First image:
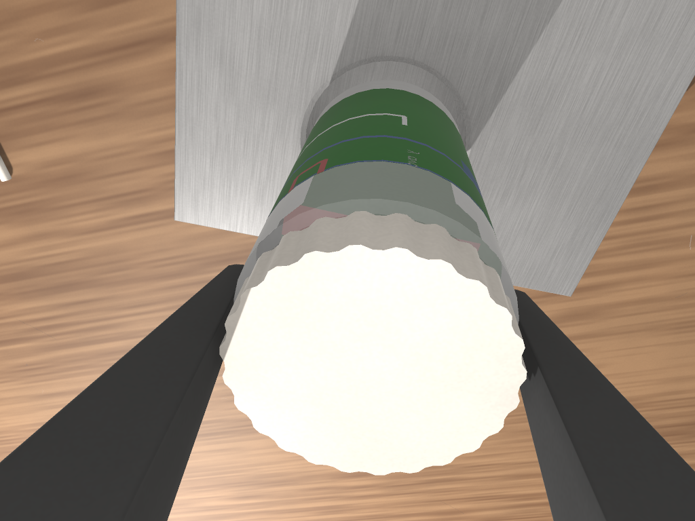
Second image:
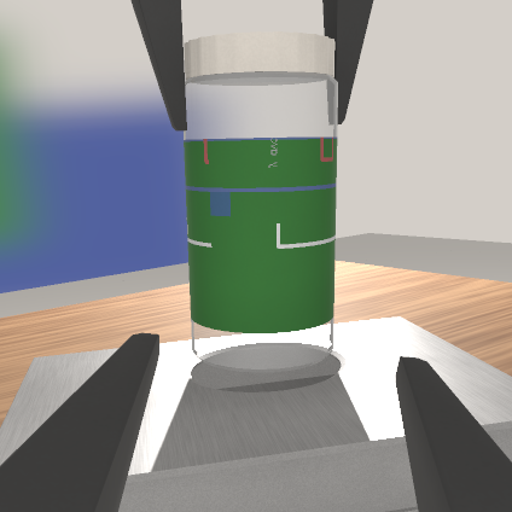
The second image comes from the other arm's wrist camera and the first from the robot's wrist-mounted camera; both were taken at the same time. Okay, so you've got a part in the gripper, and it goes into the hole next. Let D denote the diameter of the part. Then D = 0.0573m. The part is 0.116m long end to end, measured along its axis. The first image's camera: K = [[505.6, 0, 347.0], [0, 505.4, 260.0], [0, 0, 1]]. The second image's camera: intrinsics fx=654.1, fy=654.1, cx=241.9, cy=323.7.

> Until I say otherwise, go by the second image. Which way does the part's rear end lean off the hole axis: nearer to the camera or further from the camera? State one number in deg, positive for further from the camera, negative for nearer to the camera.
-1
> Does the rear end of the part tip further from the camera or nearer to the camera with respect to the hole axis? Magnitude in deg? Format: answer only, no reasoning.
Nearer, 1°
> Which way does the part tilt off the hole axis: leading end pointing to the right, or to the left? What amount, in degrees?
Left, 3°
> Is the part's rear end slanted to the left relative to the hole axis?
No
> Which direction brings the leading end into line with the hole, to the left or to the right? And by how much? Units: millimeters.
Right, 1 mm
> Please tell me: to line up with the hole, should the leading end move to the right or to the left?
Right
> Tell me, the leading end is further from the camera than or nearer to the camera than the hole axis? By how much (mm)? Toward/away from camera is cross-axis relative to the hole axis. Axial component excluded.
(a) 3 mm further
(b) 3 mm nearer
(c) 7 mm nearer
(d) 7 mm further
a
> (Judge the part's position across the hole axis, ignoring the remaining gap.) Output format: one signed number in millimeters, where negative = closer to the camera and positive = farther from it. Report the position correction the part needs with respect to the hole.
-3
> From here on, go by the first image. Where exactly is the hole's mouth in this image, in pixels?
[385, 145]
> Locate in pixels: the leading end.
[384, 157]
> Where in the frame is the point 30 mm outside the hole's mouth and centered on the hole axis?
[386, 177]
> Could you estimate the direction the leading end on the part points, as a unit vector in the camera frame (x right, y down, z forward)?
[0.09, -0.51, 0.85]
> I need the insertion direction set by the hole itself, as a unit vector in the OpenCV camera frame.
[0.05, -0.55, 0.84]
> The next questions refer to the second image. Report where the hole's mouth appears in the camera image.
[265, 364]
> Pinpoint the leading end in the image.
[262, 350]
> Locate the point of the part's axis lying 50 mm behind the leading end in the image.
[261, 228]
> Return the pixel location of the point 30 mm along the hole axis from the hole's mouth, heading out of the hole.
[260, 292]
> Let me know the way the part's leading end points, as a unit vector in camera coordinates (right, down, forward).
[0.02, 0.96, 0.26]
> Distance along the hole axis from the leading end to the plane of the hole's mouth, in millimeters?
5 mm
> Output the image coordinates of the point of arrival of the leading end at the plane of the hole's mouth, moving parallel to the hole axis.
[263, 362]
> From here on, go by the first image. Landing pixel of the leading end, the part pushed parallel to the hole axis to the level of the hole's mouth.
[384, 152]
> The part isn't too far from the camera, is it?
Yes, it is.
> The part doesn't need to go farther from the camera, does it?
No, it doesn't.
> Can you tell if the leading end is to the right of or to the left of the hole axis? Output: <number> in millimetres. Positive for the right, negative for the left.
0
